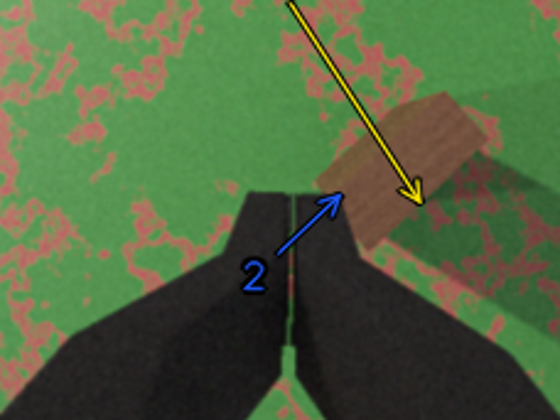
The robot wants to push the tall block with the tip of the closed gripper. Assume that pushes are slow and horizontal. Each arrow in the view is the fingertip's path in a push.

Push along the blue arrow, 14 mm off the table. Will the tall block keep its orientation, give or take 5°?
Yes.
